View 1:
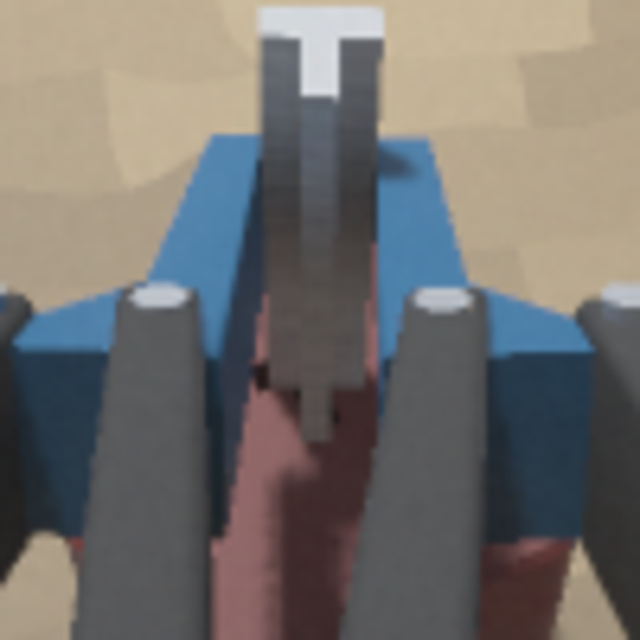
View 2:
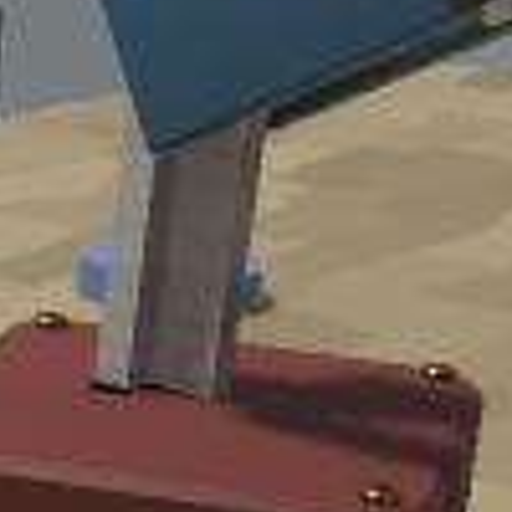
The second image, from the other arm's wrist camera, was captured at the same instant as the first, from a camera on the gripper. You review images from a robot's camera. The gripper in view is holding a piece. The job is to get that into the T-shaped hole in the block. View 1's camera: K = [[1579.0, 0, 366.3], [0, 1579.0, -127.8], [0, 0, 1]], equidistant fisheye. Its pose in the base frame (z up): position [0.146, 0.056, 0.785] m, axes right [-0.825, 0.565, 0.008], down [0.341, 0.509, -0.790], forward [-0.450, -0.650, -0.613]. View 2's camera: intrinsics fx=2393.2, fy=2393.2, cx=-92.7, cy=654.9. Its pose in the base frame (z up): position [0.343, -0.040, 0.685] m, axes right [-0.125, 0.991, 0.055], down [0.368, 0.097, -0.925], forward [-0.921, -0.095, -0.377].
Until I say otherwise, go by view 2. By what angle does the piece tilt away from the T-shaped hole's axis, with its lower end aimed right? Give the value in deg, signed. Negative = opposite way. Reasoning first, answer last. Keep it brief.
Lower end at (173, 383)
20 mm back along its center line: (197, 201)
If it were straight, that would be at (191, 200)
The difference has a component of 5.5 px right
At about 9.5 px/mm, that's 5.5 / 9.5 = 0.6 mm
Its tail end leans asin(0.6 / 20) = 2° that way, so its lower end points left
Final answer: -2

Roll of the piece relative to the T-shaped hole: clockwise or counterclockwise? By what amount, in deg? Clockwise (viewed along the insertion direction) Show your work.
Across its lower end, its midline runs from (128, 370) to (219, 397)
Matched to the T-shaped hole, that would run from (118, 374) to (228, 393)
So it's rolled about 23° clockwise
Final answer: 23° clockwise

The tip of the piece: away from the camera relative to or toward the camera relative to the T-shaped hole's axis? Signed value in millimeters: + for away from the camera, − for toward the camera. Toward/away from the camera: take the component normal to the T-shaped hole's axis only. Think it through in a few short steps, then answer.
View 2: lower end at (173, 383), T-shaped hole at (154, 384)
View 1: lower end at (316, 399), T-shaped hole at (309, 388)
Let g be the gap along the axis, d the offset away from view 2's camera, and s the offset to the right in view 2
s ≈ 2.1 mm
In view 2 it looks 0.2 mm out along the axis: 0.96 g + 0.26 d = 0.2
In view 1 it looks 0.8 mm across the axis (right is positive): 0.85 d + 0.52 s = 0.8
Solving: g = 0.3 mm, d = -0.3 mm
Final answer: -0.3
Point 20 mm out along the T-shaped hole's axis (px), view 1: (305, 295)
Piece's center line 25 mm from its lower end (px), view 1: (317, 284)
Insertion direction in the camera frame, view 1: [-0.01, 0.79, 0.61]
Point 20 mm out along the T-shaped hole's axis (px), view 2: (171, 201)
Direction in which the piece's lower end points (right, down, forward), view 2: [-0.08, 0.92, 0.37]
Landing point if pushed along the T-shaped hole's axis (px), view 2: (173, 386)
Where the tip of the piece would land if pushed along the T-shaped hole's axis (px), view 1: (316, 400)

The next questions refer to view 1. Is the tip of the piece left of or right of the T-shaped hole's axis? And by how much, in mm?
0.8 mm right
